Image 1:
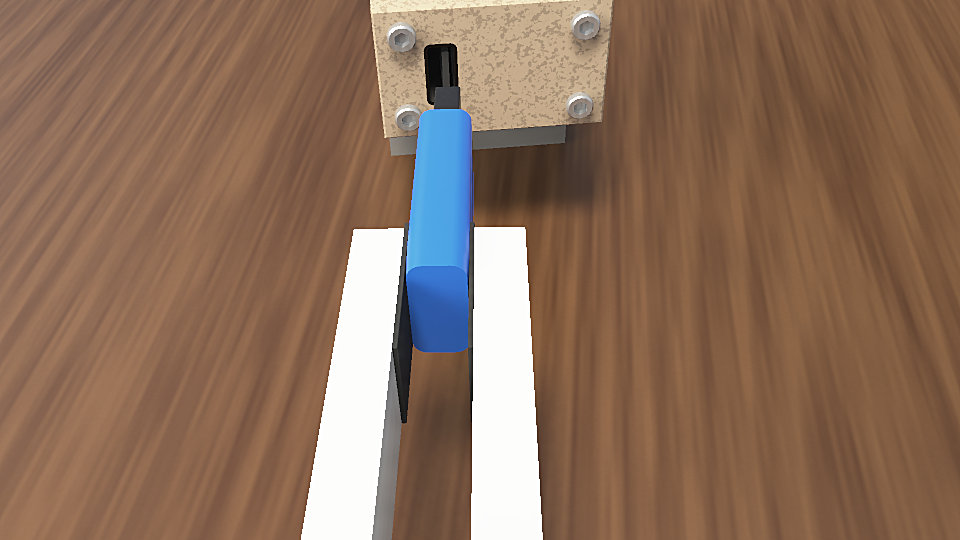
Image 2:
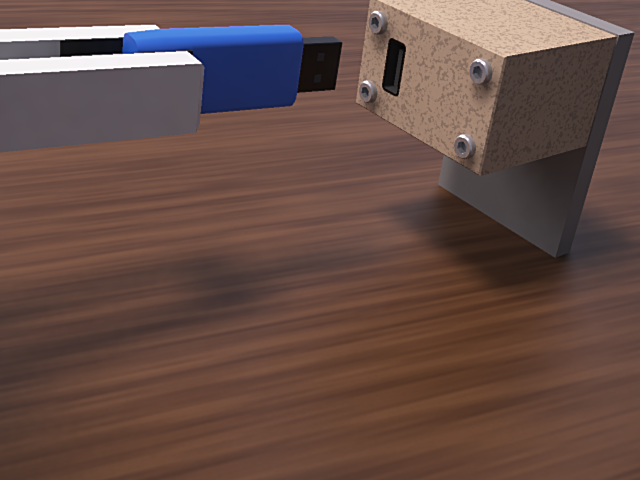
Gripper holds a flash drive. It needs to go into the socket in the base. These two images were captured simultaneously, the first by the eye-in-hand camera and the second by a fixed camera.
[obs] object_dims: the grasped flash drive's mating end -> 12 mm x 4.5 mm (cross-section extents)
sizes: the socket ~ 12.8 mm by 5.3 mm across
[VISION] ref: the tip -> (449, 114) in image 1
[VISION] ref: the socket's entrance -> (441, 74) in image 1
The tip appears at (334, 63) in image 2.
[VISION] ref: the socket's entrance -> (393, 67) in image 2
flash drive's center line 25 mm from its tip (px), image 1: (445, 197)
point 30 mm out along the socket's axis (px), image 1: (453, 165)
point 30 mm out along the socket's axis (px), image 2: (298, 84)
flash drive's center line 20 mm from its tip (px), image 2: (260, 67)
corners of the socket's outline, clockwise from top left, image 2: (390, 39), (404, 46), (396, 94), (383, 87)
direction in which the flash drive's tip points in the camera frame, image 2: [0.85, -0.14, 0.51]
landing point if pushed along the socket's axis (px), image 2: (396, 53)
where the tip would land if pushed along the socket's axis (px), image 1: (441, 58)

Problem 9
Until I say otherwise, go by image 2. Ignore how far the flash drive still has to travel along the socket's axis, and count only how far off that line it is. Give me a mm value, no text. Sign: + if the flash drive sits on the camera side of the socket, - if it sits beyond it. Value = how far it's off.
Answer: 1.8

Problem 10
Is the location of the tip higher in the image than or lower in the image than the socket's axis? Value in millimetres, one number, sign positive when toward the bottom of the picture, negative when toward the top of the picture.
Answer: -3.4

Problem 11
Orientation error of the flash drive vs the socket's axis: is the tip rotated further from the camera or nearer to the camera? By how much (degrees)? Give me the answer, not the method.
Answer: 4.3° nearer

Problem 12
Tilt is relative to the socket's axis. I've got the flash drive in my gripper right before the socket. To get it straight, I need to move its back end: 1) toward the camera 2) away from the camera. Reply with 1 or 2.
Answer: 1

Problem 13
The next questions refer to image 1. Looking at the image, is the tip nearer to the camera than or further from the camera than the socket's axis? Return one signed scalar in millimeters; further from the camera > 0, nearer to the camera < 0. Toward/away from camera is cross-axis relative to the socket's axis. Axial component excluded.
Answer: -3.8

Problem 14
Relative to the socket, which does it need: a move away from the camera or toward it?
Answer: away

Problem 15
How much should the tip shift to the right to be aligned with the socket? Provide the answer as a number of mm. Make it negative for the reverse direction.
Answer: -0.4
